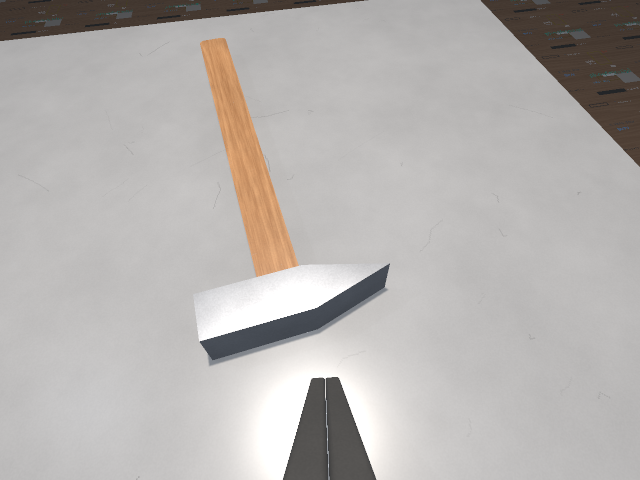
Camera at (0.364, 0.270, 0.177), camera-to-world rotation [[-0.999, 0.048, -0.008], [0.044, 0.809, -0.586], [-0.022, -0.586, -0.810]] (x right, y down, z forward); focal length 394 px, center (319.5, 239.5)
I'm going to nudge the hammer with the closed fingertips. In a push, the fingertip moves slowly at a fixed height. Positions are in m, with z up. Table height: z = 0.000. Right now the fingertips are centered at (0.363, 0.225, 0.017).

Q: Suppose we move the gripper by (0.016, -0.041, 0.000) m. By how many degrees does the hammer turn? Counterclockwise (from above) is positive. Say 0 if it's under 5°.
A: 0

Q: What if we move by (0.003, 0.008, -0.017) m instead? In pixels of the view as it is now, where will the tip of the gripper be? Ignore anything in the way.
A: (320, 417)

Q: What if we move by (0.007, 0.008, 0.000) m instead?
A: (308, 409)

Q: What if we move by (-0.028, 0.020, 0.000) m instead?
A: (404, 439)

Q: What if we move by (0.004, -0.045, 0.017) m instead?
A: (310, 267)

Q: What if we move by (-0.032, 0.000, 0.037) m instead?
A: (423, 348)

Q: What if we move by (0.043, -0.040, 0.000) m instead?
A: (225, 299)

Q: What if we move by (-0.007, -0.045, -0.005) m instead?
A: (334, 290)
